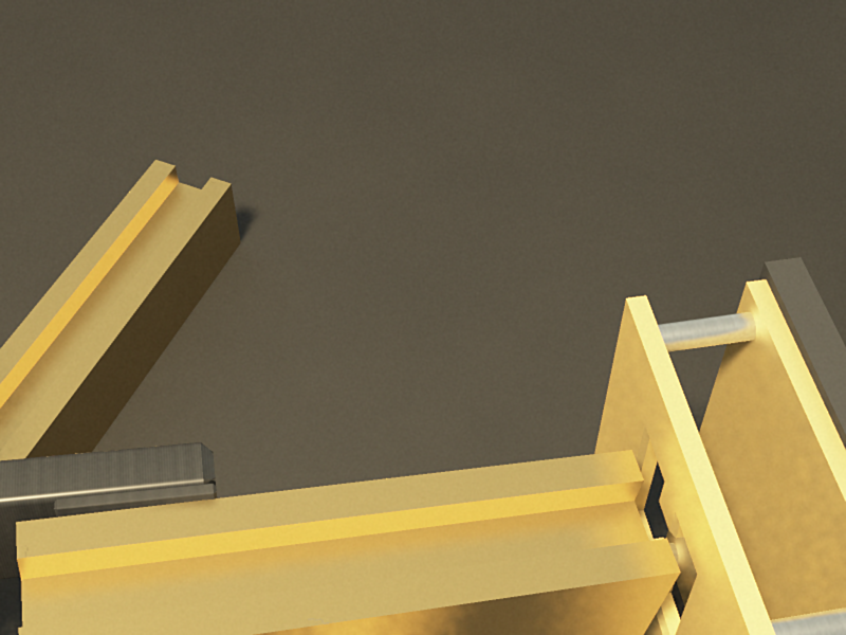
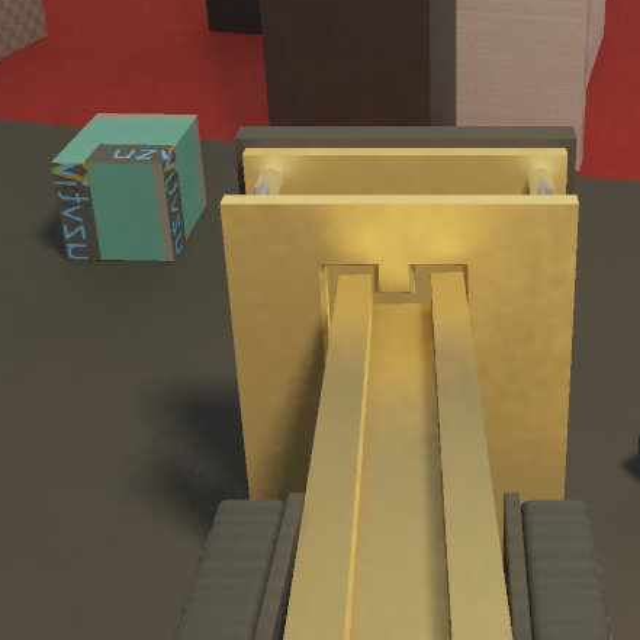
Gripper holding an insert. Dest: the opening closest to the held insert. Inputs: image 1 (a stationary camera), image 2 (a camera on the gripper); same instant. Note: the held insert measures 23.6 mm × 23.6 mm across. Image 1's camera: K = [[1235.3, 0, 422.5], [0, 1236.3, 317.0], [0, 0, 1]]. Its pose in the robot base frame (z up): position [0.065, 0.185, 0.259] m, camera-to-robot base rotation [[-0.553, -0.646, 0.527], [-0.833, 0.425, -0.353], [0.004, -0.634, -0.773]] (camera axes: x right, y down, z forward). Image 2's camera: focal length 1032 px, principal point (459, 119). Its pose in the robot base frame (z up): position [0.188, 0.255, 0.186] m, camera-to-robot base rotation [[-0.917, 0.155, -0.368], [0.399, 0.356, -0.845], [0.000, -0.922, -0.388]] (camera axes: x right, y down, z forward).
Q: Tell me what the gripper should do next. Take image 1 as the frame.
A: Tilt the insert's back end 8.4 degrees away from the viewer, pivoting on its tip. Move the insert 0.0029 m away from the viewer. Then slide it straight in.

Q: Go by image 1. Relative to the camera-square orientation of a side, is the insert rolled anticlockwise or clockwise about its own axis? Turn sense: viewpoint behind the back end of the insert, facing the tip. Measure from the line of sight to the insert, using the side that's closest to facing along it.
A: Anticlockwise
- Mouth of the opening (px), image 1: (656, 539)
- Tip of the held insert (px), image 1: (636, 545)
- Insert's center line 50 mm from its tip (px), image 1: (350, 585)
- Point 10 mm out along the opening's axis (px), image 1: (601, 548)
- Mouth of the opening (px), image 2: (395, 327)
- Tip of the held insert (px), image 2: (402, 330)
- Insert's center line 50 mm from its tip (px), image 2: (401, 484)
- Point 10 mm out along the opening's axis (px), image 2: (392, 357)
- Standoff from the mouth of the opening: 0.0046 m
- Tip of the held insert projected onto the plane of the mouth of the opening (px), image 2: (403, 316)
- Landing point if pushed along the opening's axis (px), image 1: (661, 541)
